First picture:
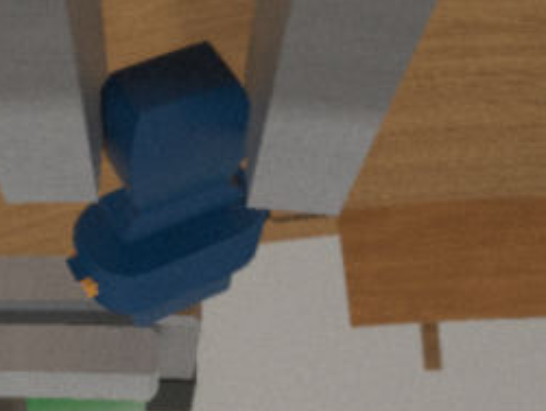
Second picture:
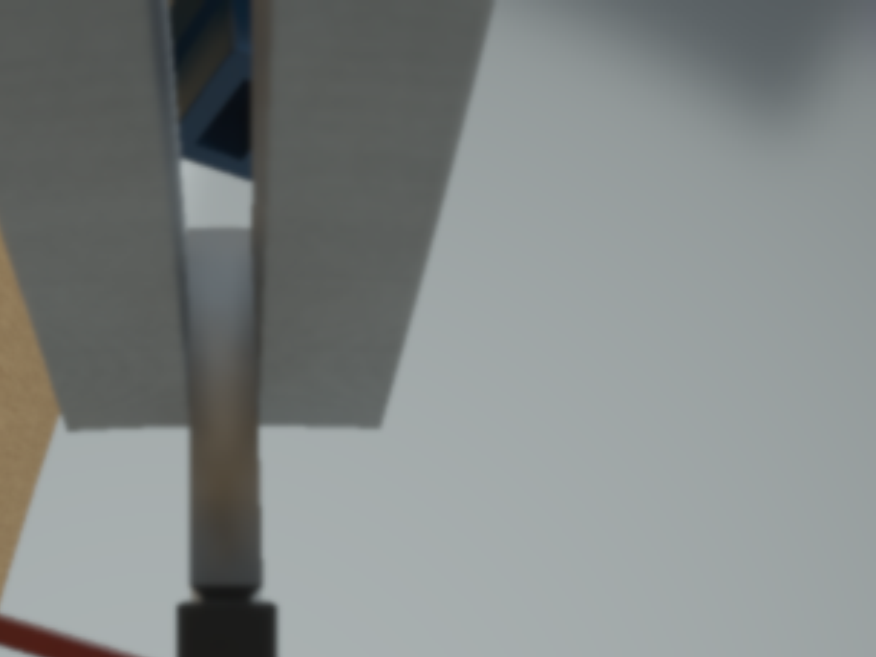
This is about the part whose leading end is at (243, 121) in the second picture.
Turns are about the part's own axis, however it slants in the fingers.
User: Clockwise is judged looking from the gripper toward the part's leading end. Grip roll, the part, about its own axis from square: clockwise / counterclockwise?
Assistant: Counterclockwise
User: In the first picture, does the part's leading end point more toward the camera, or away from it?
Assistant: Away
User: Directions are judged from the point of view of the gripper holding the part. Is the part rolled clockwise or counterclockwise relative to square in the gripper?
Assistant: Counterclockwise
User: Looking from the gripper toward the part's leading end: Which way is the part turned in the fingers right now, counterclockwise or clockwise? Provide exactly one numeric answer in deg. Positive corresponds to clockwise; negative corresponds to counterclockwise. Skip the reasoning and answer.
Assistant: -29
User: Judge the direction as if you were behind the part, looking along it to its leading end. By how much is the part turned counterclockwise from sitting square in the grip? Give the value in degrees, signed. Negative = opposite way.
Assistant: 29
